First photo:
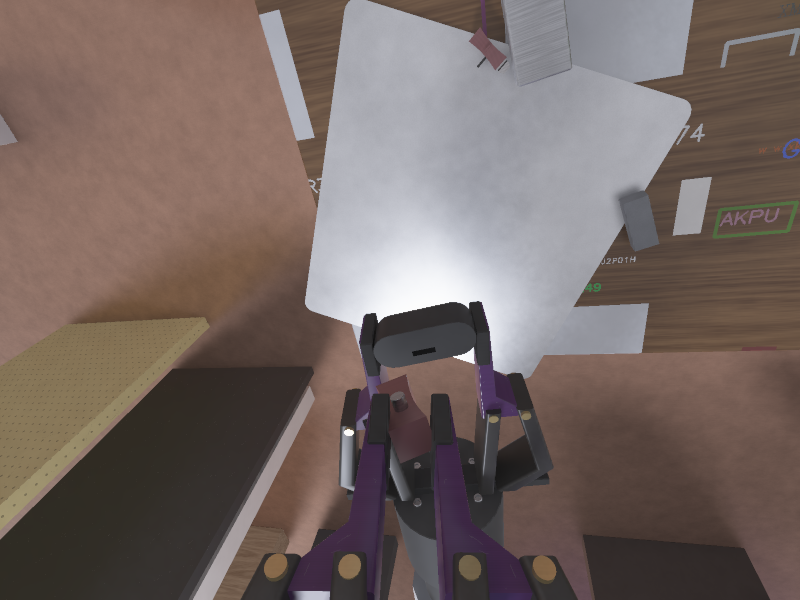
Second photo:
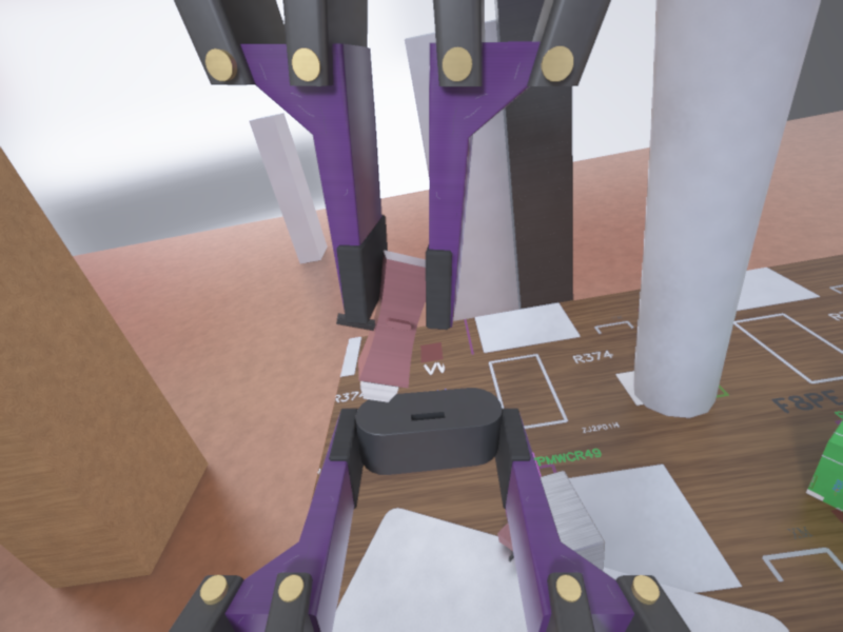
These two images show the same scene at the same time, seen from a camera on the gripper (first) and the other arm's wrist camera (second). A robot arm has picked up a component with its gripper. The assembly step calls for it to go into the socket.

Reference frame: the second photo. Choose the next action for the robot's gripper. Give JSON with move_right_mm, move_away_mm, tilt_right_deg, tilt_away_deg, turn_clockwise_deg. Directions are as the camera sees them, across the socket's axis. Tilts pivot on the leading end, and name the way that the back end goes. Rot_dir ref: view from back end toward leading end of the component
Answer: {"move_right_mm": 13.8, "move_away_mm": 4.6, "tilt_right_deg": -16, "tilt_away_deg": -13, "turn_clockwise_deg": 1}

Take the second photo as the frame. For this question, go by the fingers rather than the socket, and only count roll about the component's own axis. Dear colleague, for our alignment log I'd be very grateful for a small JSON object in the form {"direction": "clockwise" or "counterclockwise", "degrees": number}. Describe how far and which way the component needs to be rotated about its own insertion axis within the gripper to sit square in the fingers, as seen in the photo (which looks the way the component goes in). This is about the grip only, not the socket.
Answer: {"direction": "clockwise", "degrees": 18}

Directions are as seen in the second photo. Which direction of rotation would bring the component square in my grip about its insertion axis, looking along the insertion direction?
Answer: Clockwise

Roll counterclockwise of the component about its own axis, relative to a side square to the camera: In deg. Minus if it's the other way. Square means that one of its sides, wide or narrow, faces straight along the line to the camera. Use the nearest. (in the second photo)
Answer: 10
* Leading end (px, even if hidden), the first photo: (392,384)
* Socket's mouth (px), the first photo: (423,351)
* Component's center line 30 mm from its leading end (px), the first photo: (408,426)
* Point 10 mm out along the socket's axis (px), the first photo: (424,367)
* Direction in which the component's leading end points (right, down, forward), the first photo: [-0.21, -0.23, 0.95]
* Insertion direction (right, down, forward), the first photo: [0.02, -0.49, 0.87]
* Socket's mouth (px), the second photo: (427,416)
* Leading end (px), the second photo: (376,398)
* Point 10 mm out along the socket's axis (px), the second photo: (427,388)
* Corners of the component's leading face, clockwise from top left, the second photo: (364,395), (387,398), (388,401), (364,398)
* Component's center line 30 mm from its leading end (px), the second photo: (402,289)
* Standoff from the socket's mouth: 11.6 mm
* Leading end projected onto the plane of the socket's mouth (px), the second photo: (379,431)
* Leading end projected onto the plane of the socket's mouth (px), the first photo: (394,365)
